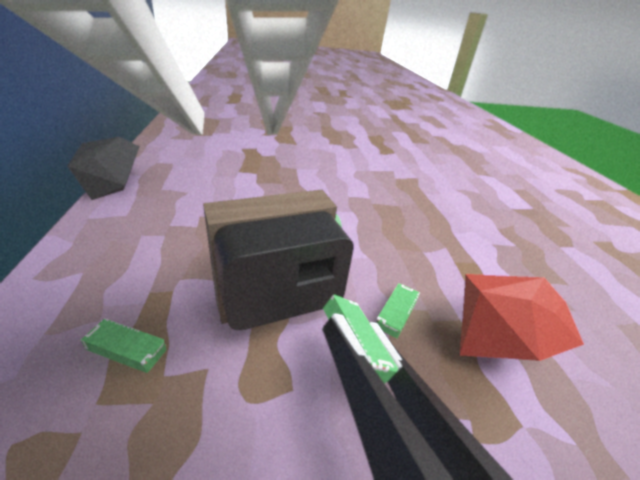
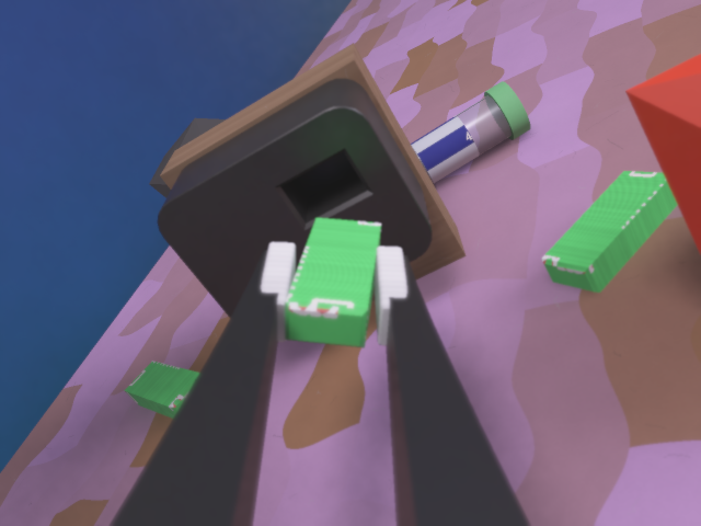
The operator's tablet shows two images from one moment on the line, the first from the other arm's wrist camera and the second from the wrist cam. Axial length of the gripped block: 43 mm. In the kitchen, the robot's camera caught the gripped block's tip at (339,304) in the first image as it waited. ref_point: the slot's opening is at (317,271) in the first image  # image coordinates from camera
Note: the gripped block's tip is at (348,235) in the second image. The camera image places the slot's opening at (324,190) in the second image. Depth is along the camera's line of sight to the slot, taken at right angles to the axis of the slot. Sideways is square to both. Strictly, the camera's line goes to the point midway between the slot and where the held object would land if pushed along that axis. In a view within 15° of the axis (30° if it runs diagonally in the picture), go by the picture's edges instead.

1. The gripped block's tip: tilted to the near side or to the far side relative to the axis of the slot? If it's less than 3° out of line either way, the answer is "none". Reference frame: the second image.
none
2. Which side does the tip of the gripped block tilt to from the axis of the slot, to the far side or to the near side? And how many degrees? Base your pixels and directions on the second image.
Far side, 2°
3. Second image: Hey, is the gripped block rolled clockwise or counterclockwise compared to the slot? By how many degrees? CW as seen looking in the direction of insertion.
Clockwise, 33°
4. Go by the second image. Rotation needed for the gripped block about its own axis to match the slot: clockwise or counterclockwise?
Counterclockwise
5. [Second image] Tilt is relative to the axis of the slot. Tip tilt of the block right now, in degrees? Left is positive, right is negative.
-7°
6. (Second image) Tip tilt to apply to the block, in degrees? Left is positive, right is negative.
+7°
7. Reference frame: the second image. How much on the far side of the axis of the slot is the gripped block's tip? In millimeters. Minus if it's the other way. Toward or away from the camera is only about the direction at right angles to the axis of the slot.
3
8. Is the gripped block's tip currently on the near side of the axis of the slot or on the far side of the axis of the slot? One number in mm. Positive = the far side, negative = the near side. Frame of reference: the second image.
3
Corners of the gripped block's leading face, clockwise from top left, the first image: (333,295), (353,303), (345,313), (324,306)
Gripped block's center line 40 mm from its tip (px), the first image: (375,368)
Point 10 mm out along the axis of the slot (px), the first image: (324,283)
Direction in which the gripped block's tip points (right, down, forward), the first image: [-0.33, -0.51, 0.80]
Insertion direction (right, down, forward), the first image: [-0.39, -0.57, 0.72]
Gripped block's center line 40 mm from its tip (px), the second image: (327,319)
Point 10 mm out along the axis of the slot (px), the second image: (323,205)
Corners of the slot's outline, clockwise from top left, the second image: (280,188), (343,153), (367,192), (305,225)
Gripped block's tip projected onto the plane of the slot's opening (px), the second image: (347,200)
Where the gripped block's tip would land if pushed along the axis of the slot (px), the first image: (323,277)
